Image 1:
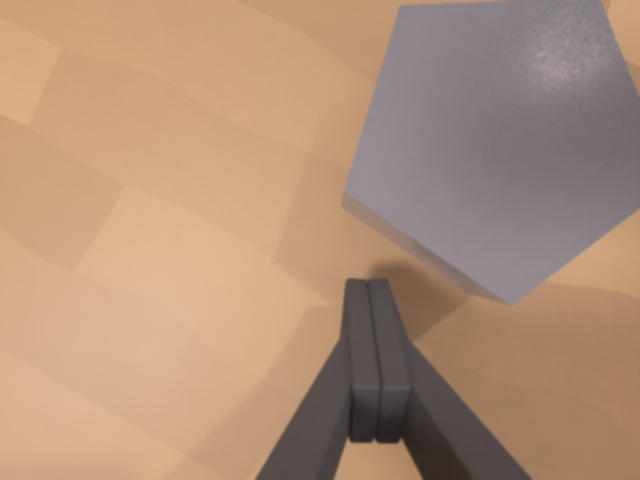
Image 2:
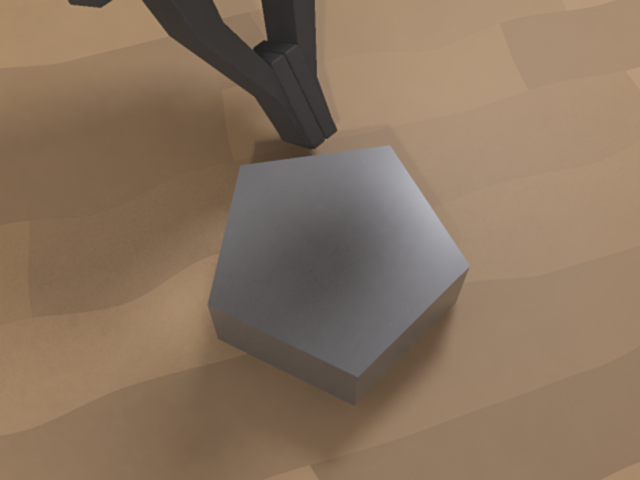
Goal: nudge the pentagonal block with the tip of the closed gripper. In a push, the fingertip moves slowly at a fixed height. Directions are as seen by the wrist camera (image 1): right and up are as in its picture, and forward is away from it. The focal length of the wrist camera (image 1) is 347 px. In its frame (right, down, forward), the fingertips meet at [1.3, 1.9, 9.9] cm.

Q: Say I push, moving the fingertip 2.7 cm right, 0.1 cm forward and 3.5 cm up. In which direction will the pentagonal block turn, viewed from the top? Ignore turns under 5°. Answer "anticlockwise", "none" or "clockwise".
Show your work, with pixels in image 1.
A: The push goes from [364, 305] to [457, 182].
In image 1, it goes mostly up.
The center of mass is at [479, 151]. Projected to the push's height, it's at [471, 156].
The push's line passes through the center of mass.
Pushing up, through the center of mass, slides it with almost no turn.
Answer: none
